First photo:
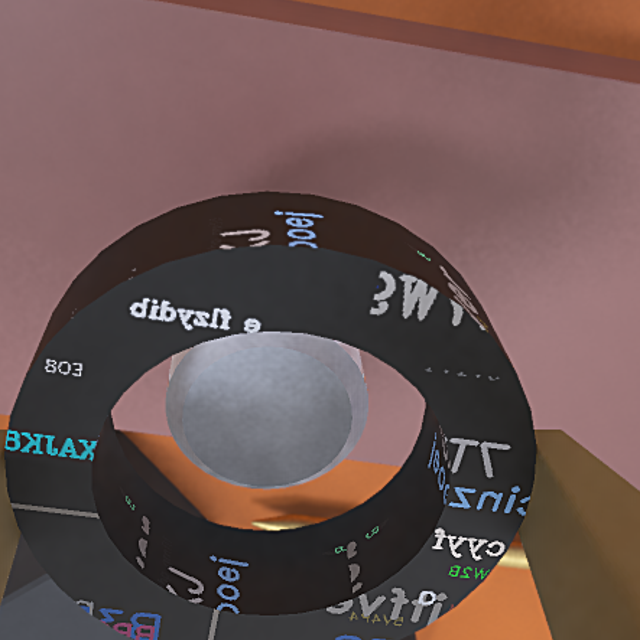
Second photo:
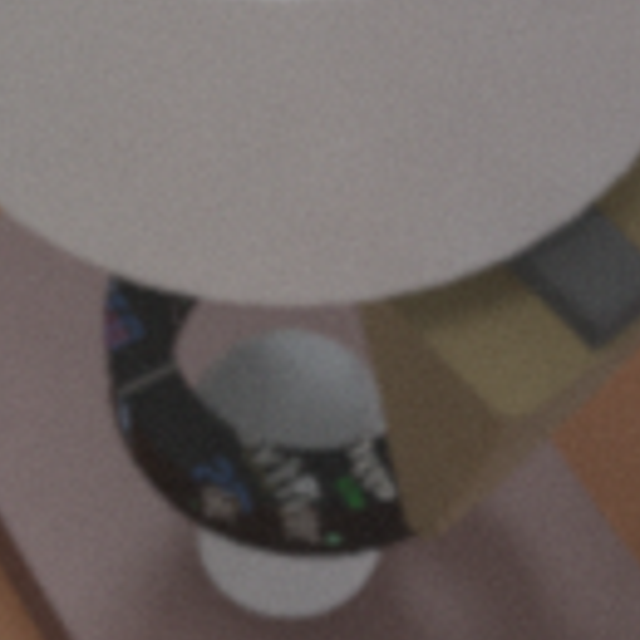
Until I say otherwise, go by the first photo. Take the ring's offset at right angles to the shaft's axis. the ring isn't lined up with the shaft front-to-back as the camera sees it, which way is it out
forward, toward the camera

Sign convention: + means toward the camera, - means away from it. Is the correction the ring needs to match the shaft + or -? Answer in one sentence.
The correction is -.

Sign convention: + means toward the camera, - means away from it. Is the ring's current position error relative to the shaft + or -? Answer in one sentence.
The error is +.
